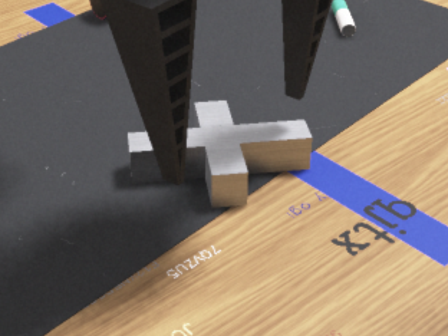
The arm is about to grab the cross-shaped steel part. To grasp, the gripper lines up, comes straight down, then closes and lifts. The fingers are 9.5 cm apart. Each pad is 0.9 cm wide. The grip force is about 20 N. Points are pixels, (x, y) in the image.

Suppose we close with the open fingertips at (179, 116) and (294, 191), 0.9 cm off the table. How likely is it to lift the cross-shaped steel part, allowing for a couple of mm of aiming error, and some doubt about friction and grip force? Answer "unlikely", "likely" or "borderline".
borderline
